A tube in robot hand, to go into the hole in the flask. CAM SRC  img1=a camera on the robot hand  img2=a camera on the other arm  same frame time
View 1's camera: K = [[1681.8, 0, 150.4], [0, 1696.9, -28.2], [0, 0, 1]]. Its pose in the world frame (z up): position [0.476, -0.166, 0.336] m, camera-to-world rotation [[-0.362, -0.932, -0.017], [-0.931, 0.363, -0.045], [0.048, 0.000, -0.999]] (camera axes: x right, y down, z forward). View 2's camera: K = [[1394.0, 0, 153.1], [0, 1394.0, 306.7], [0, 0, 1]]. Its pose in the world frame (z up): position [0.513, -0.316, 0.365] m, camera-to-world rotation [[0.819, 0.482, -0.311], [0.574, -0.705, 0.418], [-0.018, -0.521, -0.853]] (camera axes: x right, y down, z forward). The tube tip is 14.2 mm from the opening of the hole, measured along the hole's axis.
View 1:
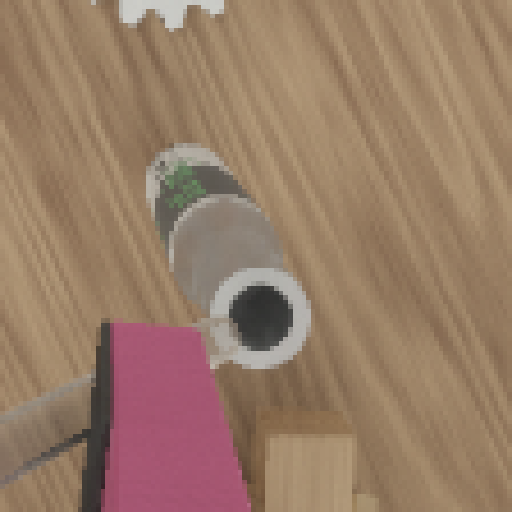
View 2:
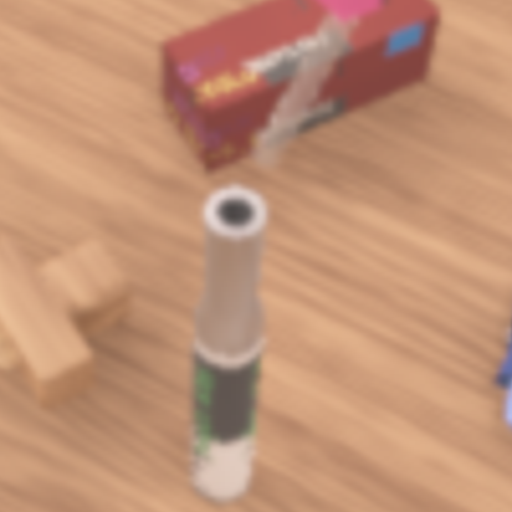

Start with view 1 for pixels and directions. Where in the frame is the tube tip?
(218, 338)
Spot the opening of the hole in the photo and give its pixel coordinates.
(260, 317)
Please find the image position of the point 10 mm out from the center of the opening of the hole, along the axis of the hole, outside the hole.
(270, 335)
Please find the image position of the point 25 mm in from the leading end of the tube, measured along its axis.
(147, 375)
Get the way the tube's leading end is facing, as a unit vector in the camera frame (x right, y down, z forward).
[0.33, 0.06, 0.94]
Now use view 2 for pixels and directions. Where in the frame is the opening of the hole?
(235, 212)
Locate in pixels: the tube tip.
(265, 157)
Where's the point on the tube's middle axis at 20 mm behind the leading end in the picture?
(306, 83)
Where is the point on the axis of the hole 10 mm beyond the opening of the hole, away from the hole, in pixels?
(237, 183)
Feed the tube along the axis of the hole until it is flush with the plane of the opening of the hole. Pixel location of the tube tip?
(262, 199)
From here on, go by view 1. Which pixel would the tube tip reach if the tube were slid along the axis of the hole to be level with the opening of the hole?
(208, 313)
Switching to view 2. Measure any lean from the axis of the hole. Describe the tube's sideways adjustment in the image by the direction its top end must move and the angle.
Left, 19°
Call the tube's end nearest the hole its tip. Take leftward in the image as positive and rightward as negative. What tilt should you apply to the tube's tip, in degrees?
-19°
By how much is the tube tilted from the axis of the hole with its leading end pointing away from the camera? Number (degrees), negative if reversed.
-12
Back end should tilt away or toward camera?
toward
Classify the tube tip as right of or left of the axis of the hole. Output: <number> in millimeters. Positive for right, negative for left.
5
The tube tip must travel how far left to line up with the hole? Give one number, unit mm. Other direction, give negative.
5
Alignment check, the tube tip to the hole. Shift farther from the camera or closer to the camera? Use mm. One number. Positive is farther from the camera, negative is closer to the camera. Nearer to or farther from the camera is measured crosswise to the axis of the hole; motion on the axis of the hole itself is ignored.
-4
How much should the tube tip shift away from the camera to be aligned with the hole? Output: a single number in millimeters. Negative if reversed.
-4
